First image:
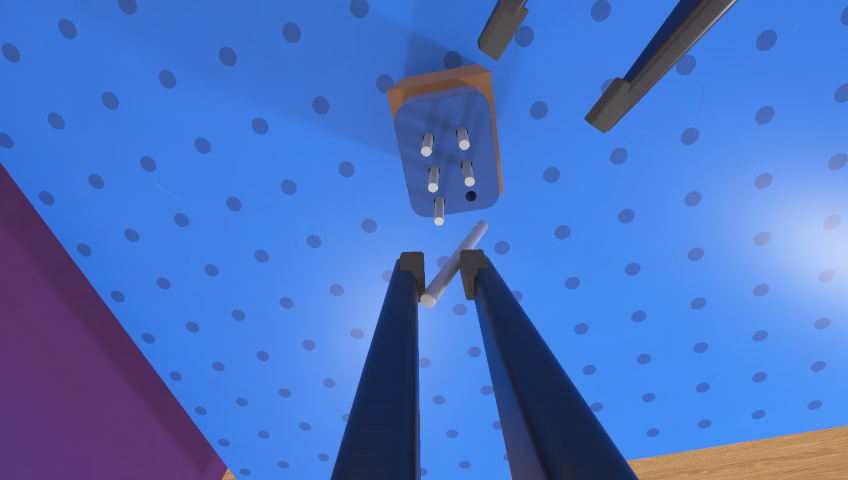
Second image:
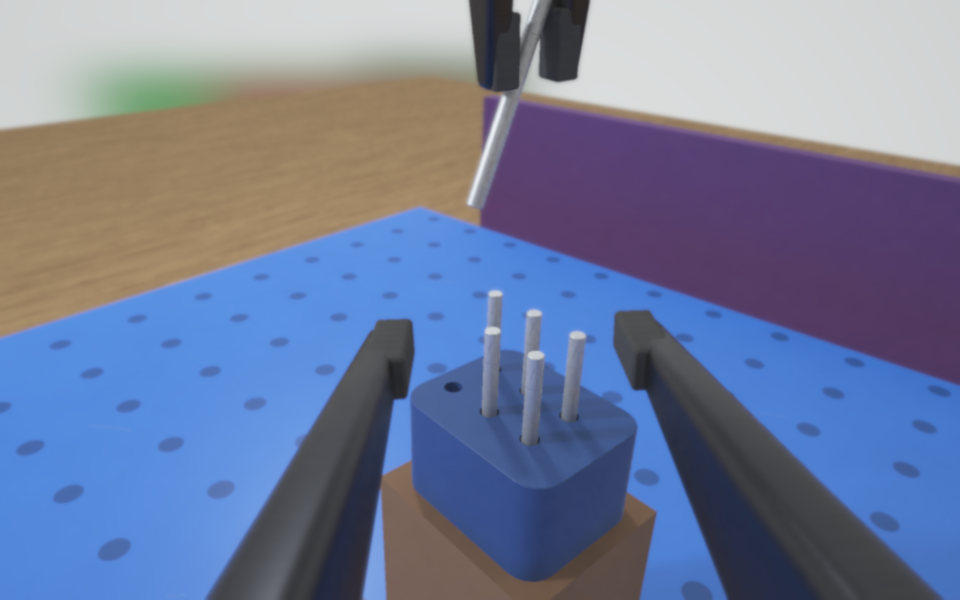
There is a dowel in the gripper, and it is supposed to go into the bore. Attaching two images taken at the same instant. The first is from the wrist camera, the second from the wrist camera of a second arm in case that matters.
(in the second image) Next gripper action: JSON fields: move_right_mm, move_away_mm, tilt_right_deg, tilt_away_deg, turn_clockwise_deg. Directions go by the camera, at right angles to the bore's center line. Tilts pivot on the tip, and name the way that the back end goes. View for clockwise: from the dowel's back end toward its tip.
{"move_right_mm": -5.0, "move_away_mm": 8.7, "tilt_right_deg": -17, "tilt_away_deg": -12, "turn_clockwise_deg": 0}
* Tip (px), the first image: [482, 225]
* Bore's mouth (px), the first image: [471, 196]
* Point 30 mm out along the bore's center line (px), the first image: [474, 218]
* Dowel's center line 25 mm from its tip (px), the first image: [461, 254]
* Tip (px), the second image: [474, 206]
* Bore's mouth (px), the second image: [453, 387]
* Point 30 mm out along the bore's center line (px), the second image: [454, 301]
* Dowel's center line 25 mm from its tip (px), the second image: [505, 111]
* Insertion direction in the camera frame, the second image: [-0.03, 0.89, 0.44]
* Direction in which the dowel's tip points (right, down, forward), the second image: [-0.32, 0.92, 0.23]
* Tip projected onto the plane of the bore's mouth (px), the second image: [469, 403]
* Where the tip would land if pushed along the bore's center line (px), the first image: [472, 177]
